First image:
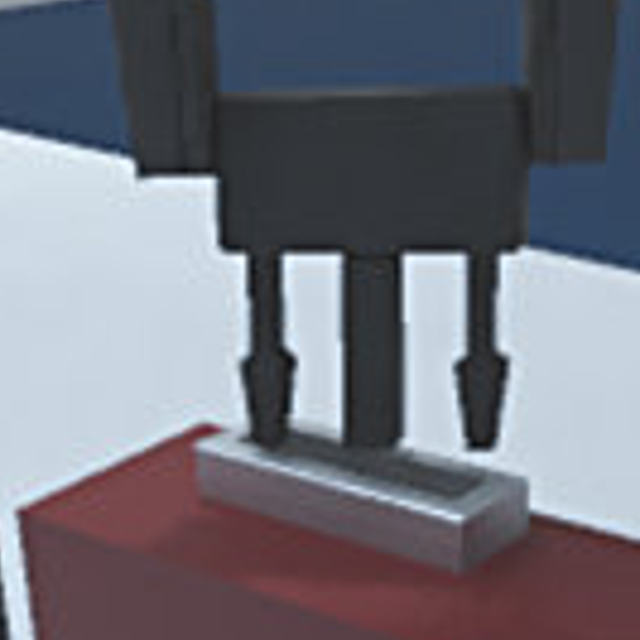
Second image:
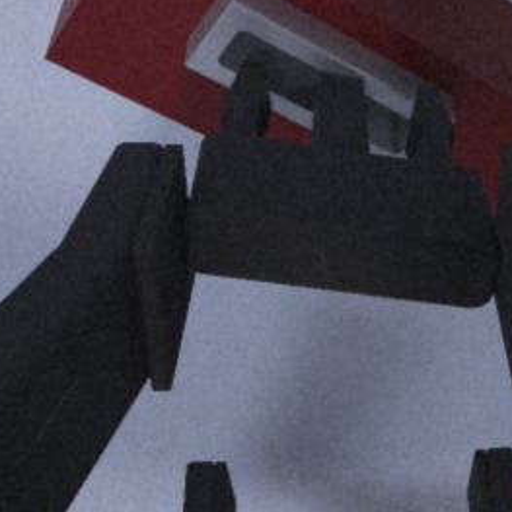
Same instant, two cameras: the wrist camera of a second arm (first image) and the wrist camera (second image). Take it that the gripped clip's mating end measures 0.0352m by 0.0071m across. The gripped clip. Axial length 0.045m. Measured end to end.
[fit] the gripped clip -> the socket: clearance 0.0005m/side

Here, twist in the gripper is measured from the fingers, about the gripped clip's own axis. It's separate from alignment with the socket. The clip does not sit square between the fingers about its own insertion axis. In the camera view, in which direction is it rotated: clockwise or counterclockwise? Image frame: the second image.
Clockwise
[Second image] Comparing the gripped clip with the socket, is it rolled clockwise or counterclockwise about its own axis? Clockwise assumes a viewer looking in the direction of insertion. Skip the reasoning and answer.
counterclockwise
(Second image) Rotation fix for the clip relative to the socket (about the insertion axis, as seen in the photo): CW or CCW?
CW
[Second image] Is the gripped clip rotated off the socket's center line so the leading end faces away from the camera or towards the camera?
away
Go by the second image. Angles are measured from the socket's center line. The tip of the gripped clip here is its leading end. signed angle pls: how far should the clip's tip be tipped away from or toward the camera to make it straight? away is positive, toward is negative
-12°
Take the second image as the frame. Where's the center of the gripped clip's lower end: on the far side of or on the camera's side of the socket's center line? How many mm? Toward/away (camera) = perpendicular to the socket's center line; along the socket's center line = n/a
1.5 mm to the camera's side
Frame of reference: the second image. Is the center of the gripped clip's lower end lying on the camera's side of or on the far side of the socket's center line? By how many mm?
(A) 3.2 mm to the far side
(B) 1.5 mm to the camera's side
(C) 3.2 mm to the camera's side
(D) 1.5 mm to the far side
B
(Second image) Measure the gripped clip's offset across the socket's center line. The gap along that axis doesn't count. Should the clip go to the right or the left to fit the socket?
It should go to the left.
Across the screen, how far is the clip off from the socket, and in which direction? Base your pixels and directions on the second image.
2.3 mm to the right
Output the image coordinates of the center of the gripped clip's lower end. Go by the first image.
(375, 445)
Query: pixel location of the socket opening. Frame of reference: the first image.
(357, 459)
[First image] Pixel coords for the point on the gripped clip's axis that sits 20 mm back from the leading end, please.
(372, 290)
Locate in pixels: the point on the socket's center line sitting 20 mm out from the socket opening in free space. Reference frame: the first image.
(352, 311)
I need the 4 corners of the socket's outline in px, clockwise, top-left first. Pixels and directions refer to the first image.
(231, 440), (270, 421), (490, 479), (455, 502)
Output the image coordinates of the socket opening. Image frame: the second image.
(323, 96)
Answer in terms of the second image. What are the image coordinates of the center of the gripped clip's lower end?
(338, 94)
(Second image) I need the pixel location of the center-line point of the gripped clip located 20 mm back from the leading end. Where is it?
(340, 159)
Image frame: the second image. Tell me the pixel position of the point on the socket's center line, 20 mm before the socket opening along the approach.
(323, 183)
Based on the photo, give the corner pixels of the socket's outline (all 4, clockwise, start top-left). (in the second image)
(240, 27), (426, 128), (396, 156), (214, 62)
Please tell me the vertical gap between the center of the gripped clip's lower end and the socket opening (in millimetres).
1.4
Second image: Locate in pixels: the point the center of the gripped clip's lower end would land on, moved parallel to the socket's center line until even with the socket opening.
(338, 89)
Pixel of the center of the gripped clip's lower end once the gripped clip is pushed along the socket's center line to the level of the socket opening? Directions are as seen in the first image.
(375, 454)
